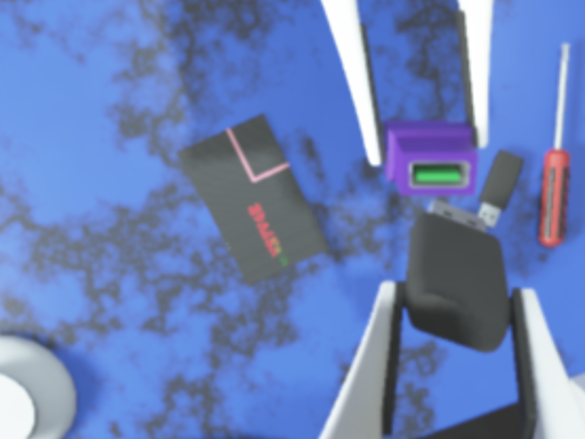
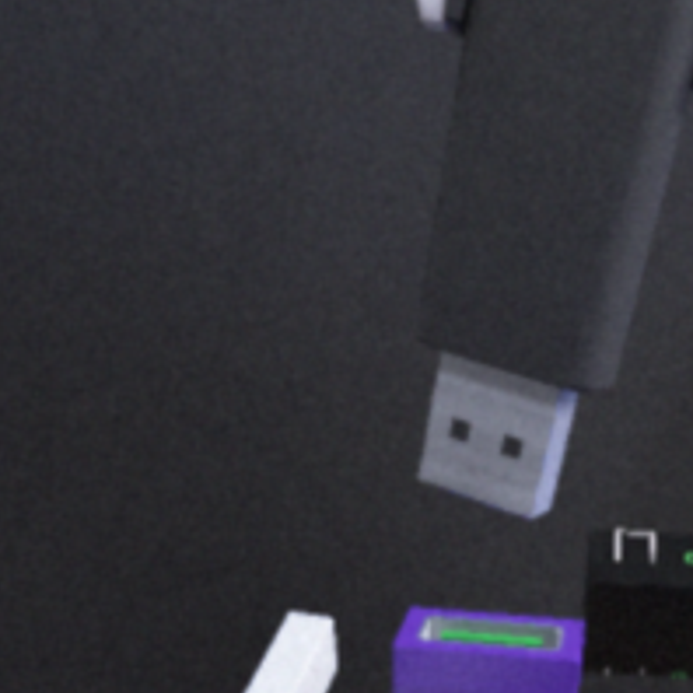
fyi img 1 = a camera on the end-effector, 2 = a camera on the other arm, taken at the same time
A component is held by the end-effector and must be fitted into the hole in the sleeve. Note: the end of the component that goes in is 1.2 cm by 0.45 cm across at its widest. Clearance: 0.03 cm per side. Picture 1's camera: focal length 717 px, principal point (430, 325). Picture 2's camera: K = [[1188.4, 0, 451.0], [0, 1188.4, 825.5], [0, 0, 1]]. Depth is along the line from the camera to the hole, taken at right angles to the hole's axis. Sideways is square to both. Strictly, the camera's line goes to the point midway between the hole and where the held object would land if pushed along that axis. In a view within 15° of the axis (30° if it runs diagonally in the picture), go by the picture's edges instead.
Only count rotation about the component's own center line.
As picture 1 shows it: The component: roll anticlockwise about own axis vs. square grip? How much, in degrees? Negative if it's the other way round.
-19
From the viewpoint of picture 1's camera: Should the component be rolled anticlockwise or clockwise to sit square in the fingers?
Anticlockwise
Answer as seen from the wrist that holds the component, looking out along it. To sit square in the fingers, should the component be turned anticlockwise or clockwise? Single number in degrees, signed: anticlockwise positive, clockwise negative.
+19
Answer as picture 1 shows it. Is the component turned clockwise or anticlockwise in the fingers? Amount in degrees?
19 deg clockwise
